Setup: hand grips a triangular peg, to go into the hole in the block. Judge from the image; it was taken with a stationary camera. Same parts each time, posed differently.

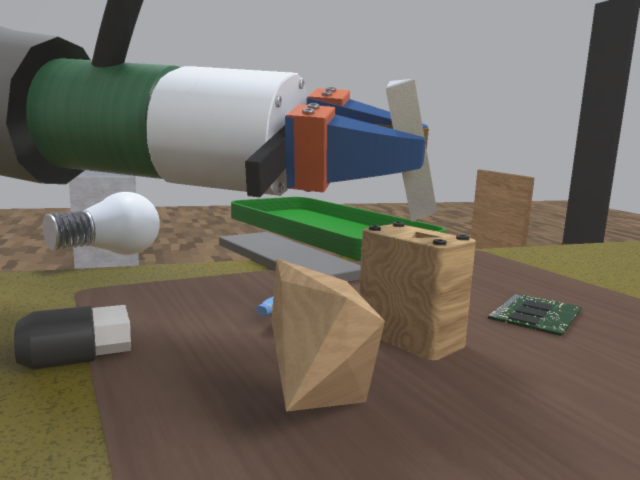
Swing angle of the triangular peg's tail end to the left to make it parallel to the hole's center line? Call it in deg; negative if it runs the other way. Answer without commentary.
-13.3
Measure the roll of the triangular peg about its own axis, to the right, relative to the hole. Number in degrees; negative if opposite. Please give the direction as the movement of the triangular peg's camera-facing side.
+2.5

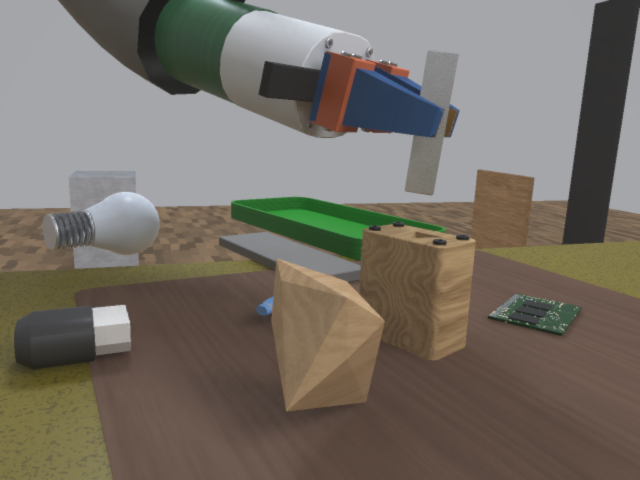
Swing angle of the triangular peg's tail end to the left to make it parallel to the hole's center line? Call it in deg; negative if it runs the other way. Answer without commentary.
+5.4
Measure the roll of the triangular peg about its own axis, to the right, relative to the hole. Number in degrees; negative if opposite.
-23.2

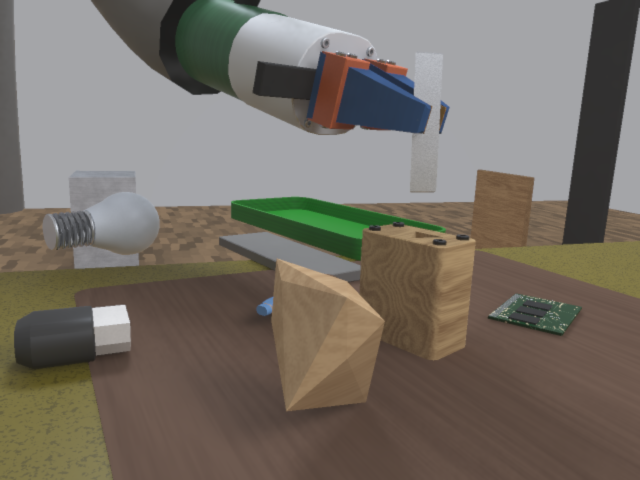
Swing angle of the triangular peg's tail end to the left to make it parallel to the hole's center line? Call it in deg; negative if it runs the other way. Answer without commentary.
-1.7
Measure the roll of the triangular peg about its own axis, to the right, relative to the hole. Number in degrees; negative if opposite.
+2.3

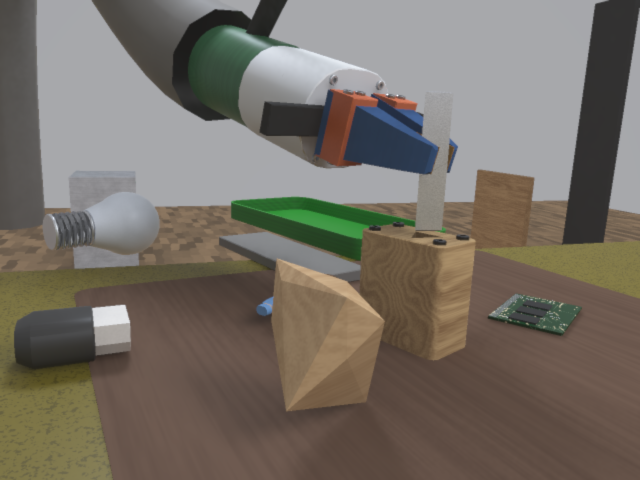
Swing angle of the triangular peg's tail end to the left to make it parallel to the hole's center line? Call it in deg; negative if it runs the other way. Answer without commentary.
-0.1
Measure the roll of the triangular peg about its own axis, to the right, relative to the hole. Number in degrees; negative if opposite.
0.0

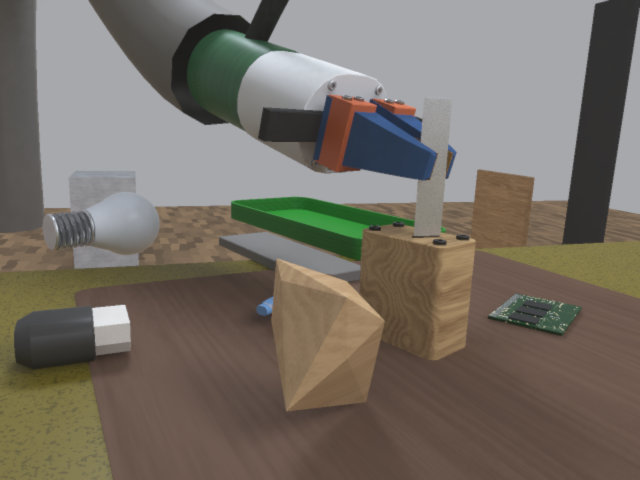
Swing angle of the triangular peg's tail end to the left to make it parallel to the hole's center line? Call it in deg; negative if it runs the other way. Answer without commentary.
0.0
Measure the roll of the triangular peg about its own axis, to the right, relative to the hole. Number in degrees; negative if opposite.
0.0

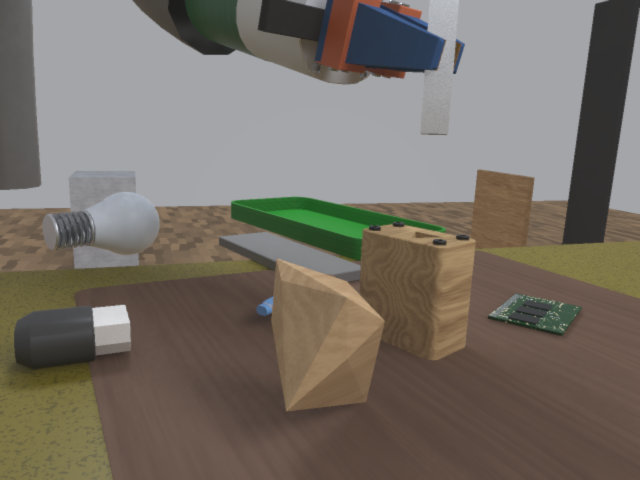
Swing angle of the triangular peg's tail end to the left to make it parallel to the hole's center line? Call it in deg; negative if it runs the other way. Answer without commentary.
-0.2
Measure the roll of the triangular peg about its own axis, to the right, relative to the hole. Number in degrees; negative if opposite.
0.0

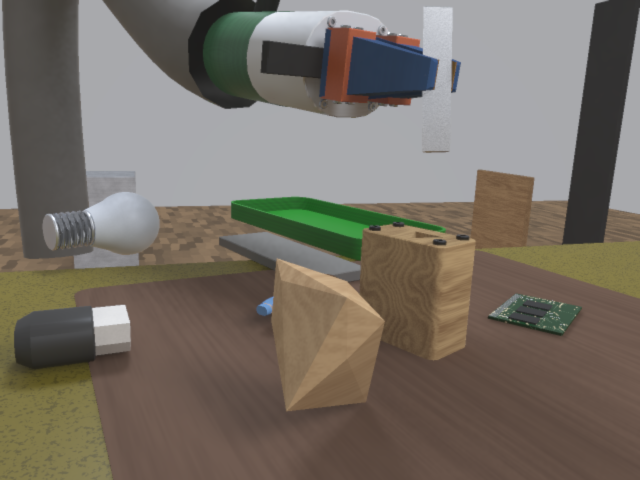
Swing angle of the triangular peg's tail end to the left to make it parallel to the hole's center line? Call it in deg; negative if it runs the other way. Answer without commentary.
-3.8
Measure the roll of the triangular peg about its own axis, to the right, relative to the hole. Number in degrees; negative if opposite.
-2.9

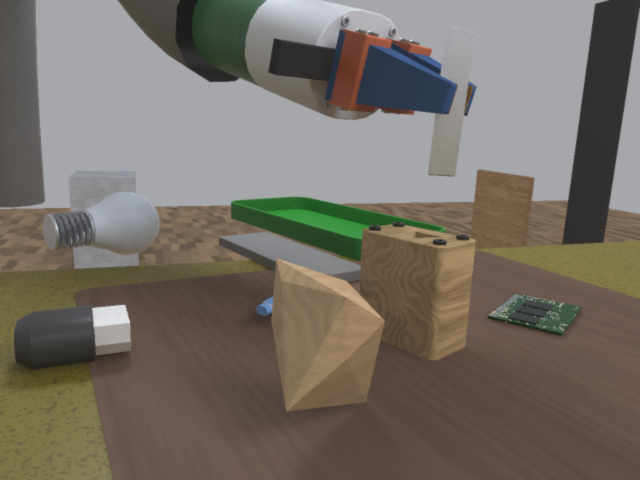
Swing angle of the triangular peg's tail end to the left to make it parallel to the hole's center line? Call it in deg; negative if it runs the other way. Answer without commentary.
+2.7
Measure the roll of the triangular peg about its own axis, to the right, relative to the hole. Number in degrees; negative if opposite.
0.0
